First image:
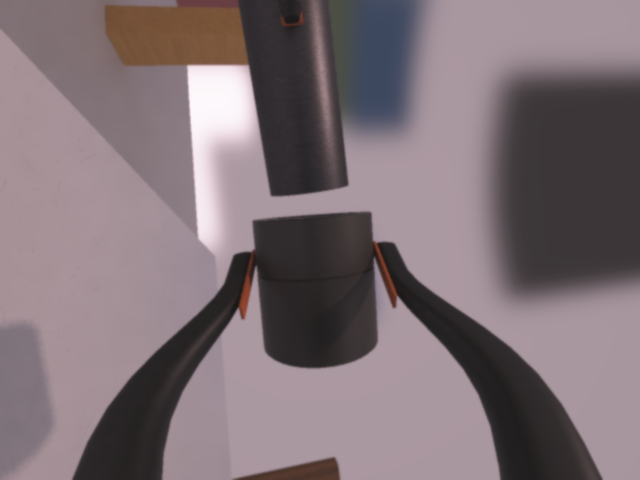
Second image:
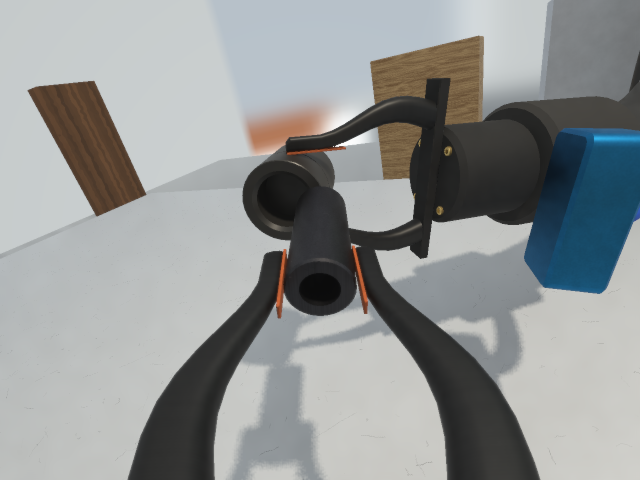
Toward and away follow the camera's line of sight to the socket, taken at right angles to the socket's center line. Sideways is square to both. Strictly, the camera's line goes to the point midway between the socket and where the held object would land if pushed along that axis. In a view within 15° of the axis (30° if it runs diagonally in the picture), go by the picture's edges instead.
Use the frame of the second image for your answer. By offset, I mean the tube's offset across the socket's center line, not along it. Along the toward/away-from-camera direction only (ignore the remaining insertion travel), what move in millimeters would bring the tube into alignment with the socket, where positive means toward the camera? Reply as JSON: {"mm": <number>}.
{"mm": -10.0}
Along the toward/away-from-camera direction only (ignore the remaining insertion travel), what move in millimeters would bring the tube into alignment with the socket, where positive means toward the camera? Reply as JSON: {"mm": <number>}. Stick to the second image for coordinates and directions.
{"mm": -10.0}
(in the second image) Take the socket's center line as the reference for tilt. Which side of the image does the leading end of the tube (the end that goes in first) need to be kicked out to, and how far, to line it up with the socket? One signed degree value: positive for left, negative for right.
-8°
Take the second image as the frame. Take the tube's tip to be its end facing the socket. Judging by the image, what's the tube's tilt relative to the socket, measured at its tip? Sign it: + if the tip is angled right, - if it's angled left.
-8°
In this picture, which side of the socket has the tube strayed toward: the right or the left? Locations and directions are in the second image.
It has strayed toward the right.
